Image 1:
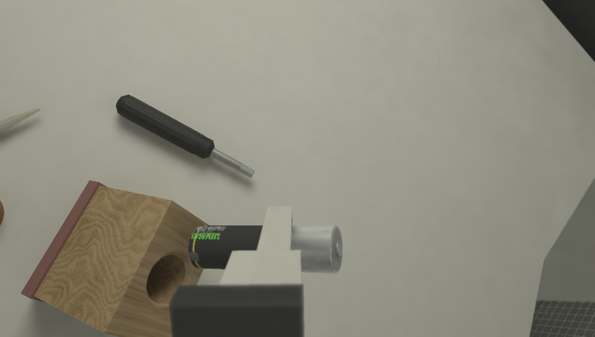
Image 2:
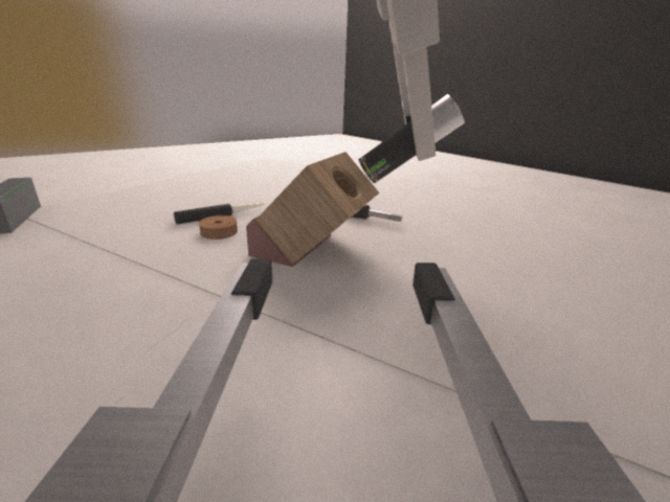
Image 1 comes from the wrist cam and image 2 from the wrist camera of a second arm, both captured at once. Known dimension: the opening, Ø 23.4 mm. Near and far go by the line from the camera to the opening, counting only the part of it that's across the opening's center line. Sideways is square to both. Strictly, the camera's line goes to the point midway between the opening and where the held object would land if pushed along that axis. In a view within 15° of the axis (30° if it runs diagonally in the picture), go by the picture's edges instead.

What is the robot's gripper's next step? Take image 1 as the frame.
Tilt the grasped cell's back end 13 degrees toward the bottom of the picture and 8 degrees to the near side, pivoting on its tip. Move the grasped cell 19.0 mm toward the bottom of the picture and 3.8 mm to the near side. Then slide it straight in.
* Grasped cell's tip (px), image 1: (200, 246)
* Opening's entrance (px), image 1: (169, 279)
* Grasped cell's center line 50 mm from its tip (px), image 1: (294, 248)
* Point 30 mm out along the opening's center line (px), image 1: (215, 295)
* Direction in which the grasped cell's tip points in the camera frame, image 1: [-0.94, 0.05, 0.34]
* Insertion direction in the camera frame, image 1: [-0.85, -0.10, 0.52]
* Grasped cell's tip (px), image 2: (366, 171)
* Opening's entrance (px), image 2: (347, 182)
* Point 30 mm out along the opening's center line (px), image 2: (379, 152)
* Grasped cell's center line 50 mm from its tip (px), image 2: (428, 127)
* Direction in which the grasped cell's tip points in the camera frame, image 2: [-0.80, 0.50, 0.34]
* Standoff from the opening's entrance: 7.8 mm
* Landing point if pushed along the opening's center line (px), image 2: (358, 178)
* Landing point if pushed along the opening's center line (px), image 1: (189, 243)
